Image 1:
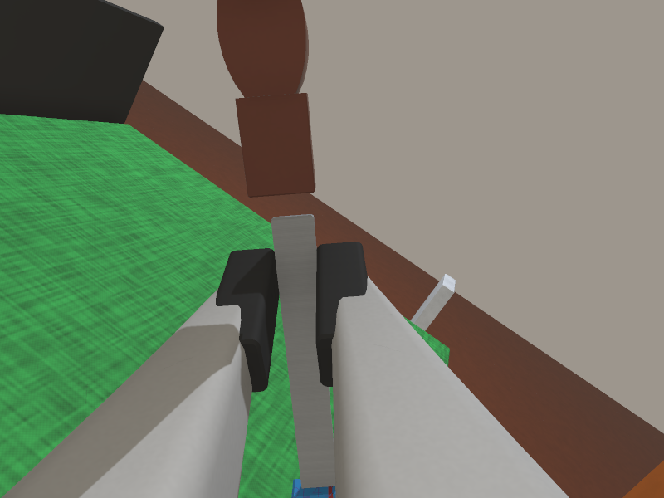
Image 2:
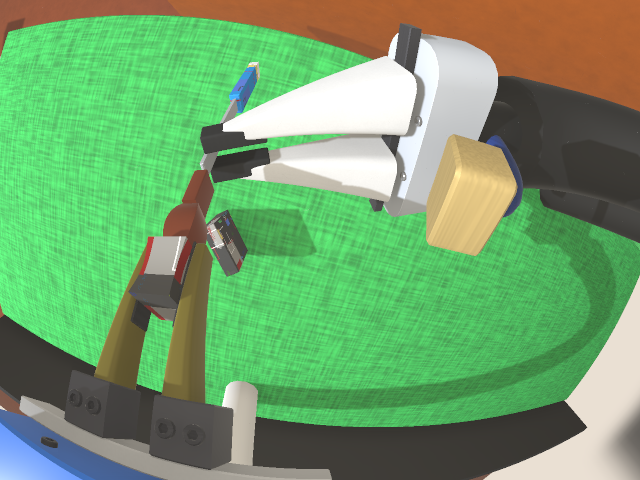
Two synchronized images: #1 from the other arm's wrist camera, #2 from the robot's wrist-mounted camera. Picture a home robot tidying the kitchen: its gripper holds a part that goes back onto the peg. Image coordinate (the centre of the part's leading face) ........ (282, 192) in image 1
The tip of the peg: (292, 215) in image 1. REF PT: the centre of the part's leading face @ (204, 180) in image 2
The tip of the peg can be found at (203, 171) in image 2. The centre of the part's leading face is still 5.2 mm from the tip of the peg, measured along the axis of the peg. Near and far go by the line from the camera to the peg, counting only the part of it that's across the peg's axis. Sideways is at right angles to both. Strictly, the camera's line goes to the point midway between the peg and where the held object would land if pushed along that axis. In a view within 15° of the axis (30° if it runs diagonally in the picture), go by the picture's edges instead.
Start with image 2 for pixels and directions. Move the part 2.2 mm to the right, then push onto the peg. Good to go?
No. That move goes the wrong way. Shift the part 2.2 mm to the left. Then slide it straight on.
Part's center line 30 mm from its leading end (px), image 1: (265, 27)
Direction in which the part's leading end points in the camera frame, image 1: [0.08, 0.96, 0.28]
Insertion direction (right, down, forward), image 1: [0.08, 0.96, 0.28]
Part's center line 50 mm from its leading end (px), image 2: (171, 281)
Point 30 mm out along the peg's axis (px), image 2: (183, 221)
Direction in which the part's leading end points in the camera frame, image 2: [-0.01, -0.80, 0.59]
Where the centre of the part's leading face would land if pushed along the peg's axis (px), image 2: (207, 173)
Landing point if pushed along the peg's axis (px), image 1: (285, 218)
